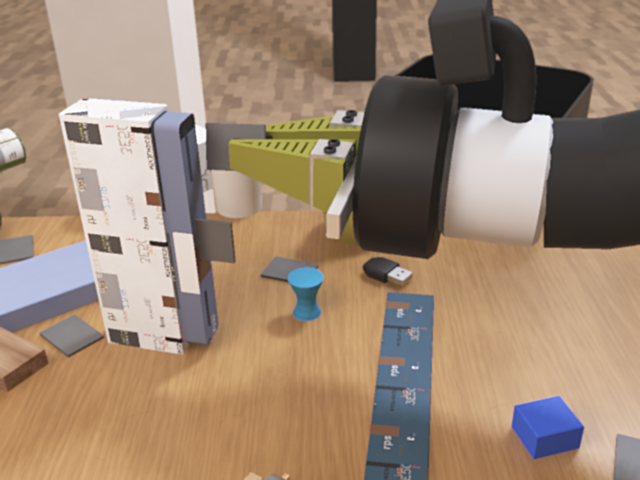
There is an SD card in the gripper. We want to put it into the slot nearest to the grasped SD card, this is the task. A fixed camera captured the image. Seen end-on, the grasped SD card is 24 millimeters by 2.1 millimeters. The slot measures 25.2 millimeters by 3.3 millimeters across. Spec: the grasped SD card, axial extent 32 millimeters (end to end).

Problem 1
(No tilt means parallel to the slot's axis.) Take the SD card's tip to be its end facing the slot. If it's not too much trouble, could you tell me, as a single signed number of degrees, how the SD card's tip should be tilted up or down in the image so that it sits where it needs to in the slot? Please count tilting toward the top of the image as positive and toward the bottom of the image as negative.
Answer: +2°

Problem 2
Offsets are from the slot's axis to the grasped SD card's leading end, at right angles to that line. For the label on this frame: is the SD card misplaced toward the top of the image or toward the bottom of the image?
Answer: Top

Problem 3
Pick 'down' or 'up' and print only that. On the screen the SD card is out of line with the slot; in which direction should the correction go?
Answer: down

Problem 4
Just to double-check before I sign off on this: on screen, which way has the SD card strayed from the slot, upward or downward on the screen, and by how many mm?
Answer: Upward, 7.4 mm

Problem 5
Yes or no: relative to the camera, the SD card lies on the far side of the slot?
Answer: Yes

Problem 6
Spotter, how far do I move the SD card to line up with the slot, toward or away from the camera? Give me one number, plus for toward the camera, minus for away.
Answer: +14.9 mm

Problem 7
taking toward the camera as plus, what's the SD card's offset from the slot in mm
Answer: -14.9 mm

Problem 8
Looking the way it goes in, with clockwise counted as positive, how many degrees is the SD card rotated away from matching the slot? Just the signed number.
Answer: +17

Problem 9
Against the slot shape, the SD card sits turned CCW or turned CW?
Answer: CW

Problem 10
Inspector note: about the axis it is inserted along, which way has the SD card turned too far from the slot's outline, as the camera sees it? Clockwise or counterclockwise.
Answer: clockwise

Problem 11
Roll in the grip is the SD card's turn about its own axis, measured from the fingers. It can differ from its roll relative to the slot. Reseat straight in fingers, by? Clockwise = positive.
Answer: -17°

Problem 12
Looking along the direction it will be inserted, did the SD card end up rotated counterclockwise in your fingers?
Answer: No

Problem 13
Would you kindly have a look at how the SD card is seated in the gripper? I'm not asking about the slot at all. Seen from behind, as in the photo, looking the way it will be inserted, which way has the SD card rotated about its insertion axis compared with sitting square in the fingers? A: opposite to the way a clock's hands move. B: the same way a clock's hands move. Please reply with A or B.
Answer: B
